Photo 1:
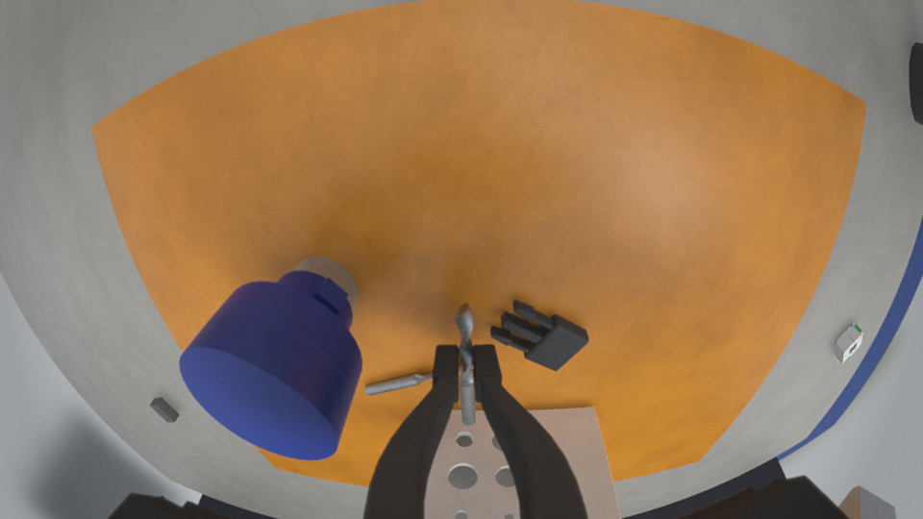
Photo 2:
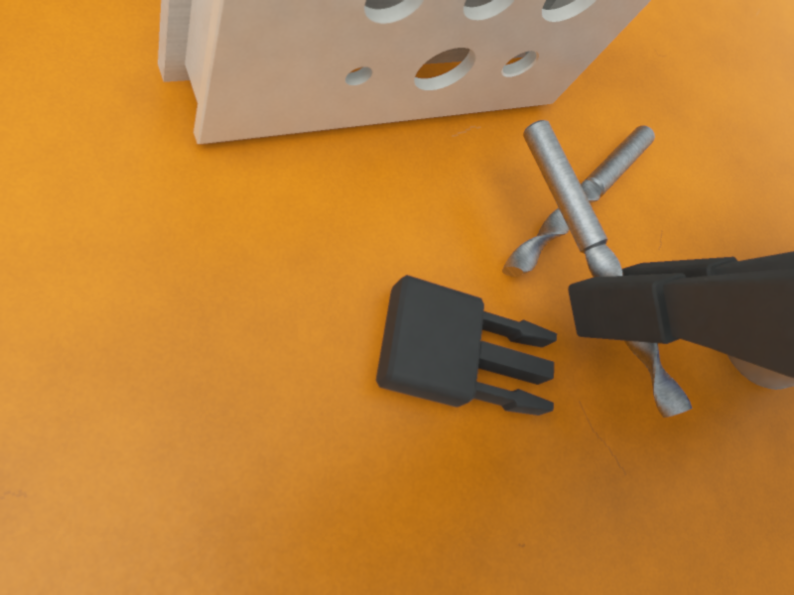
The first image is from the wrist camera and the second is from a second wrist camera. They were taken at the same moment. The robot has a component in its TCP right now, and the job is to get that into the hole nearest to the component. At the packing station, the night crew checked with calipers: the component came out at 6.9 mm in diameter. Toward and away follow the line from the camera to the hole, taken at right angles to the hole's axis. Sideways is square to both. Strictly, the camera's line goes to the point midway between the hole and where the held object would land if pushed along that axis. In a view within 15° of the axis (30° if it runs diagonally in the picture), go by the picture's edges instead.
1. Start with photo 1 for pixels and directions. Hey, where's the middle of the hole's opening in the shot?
[464, 439]
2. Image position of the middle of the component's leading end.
[468, 420]
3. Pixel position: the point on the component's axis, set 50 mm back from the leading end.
[465, 356]
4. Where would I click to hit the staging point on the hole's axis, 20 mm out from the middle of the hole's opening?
[464, 420]
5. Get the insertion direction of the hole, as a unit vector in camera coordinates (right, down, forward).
[0.00, 0.86, 0.50]
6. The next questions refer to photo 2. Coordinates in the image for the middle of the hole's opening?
[520, 64]
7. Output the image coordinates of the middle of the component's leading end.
[534, 126]
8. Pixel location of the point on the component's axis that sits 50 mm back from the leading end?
[626, 309]
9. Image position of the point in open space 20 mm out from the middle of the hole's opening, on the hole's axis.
[551, 132]
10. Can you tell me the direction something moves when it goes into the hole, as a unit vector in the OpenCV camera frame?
[-0.35, -0.91, 0.22]
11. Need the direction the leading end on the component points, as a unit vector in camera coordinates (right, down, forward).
[-0.38, -0.90, 0.20]
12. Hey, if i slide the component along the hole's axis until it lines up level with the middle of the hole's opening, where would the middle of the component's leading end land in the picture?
[508, 70]
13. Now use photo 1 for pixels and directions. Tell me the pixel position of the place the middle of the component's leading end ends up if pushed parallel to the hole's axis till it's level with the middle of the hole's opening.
[468, 436]
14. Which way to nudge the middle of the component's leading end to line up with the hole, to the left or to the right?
left
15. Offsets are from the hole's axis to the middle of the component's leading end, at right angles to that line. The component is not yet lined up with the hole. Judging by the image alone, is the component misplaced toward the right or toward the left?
Toward the right
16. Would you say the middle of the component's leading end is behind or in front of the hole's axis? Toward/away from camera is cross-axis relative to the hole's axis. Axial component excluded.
behind
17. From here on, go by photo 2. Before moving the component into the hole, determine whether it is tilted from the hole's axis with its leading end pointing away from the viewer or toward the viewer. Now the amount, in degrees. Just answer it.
toward, 2°
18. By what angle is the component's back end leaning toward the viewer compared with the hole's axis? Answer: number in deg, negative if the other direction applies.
-2
